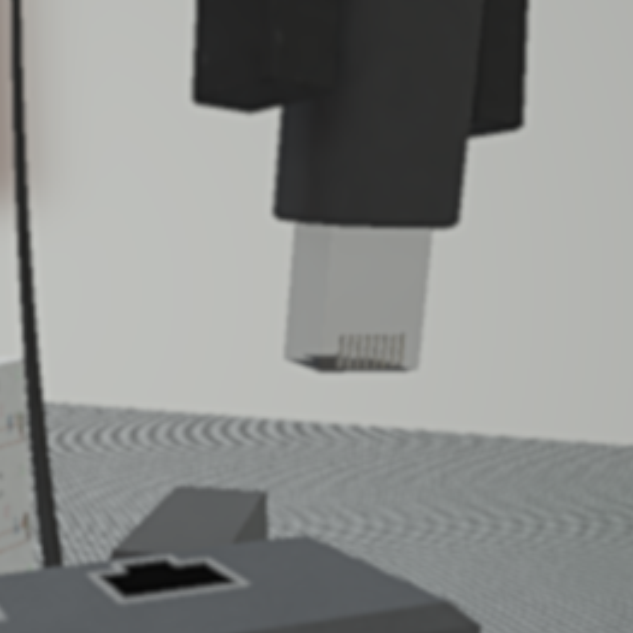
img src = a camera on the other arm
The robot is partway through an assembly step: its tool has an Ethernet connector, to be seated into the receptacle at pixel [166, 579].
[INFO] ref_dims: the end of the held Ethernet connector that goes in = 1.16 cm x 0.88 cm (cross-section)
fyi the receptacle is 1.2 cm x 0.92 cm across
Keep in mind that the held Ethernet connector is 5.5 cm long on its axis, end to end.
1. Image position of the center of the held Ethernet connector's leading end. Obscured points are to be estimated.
[349, 365]
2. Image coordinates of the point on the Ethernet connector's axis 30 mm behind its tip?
[375, 76]
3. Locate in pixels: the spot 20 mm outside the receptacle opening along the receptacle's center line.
[158, 378]
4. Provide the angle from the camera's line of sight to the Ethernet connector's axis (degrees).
79°
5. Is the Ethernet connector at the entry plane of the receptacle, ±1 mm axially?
No
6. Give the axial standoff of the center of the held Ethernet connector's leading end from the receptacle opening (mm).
19.6 mm
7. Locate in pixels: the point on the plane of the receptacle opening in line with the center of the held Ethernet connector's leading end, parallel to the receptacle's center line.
[356, 547]
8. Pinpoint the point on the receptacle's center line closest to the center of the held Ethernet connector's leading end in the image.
[158, 383]
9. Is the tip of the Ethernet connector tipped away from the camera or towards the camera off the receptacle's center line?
Away
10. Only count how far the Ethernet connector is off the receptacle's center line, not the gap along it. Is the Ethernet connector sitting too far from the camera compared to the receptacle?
Yes
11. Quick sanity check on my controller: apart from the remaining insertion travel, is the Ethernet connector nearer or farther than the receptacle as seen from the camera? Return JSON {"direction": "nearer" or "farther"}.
{"direction": "farther"}
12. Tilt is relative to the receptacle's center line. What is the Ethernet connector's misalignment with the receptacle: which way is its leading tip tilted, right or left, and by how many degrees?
Left, 6 degrees
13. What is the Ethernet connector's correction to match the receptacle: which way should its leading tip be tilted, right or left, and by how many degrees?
Right, 6 degrees
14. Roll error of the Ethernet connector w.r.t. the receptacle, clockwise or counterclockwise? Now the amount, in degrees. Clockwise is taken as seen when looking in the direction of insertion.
Clockwise, 1°
